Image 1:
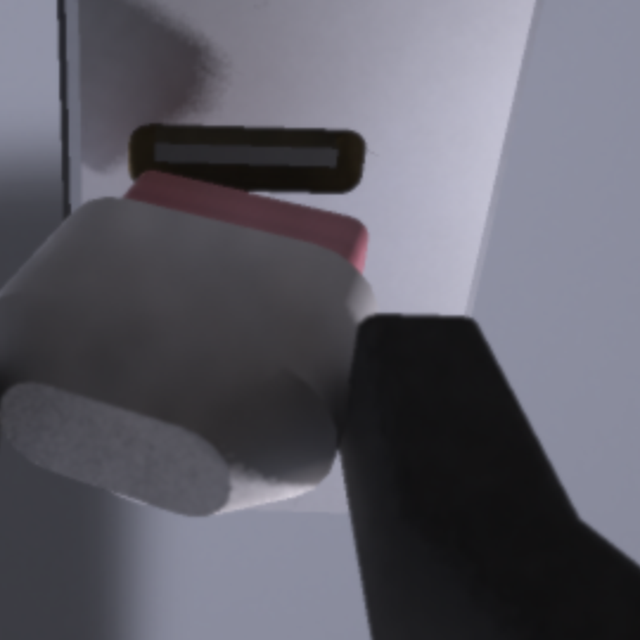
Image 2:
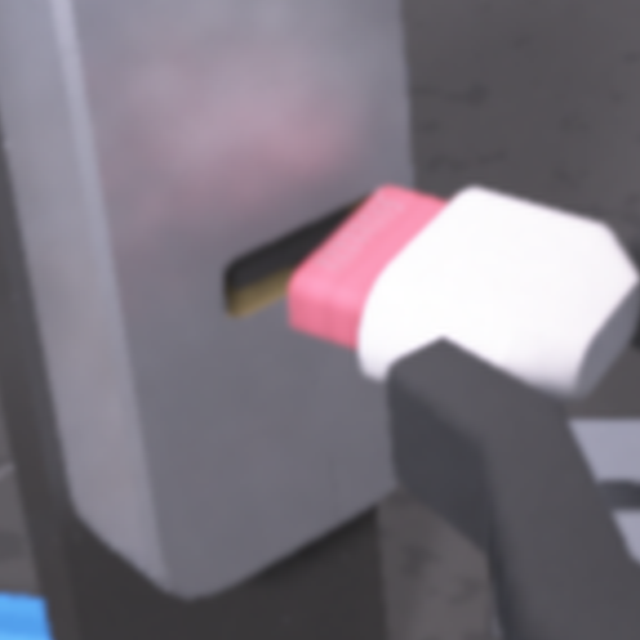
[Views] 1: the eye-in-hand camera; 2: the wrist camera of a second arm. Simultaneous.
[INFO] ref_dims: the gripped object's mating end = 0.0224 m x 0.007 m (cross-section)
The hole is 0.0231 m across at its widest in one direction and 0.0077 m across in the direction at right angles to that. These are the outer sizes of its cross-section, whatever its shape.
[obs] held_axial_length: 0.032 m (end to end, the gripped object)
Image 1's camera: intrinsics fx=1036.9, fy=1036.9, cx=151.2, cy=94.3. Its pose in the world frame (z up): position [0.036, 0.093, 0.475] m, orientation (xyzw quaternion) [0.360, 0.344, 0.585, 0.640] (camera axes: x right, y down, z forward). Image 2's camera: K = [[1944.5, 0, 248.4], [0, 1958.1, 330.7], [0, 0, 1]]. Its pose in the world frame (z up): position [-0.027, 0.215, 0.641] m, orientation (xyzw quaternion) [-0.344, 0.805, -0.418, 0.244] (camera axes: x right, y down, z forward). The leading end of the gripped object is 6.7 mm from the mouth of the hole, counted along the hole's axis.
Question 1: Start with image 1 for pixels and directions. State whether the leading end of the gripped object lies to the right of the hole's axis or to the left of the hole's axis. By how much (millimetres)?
Left, 0.4 mm
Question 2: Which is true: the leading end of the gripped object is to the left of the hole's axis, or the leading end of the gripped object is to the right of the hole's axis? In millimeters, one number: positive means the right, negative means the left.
-0.4
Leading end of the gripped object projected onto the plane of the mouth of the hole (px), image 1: (244, 182)
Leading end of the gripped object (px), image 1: (247, 224)
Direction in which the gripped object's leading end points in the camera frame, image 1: [0.37, -0.38, 0.85]
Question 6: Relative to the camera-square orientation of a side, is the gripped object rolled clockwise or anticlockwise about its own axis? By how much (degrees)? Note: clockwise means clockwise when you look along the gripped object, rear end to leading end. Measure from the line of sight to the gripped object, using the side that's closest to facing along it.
Anticlockwise, 22°
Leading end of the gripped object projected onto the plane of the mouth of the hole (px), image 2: (303, 234)
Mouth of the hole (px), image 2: (304, 255)
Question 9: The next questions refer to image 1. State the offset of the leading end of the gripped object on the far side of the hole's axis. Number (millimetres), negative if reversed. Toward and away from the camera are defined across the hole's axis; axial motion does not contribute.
2.7
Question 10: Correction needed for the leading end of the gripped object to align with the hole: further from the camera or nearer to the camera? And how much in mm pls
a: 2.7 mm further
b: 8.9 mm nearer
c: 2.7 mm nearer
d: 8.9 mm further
c
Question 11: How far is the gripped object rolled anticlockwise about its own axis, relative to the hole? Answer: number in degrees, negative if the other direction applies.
0
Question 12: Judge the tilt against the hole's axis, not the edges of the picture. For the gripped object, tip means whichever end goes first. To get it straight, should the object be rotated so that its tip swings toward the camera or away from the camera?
Toward the camera
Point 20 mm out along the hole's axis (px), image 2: (422, 321)
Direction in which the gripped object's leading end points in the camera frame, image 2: [-0.85, -0.29, 0.44]
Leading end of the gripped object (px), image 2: (341, 255)
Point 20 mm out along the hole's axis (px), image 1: (259, 297)
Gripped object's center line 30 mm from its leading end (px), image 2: (596, 335)
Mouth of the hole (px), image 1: (246, 159)
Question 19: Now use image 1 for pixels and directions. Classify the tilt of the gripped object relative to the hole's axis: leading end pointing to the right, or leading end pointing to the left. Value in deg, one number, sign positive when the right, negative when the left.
20
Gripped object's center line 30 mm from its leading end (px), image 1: (119, 434)
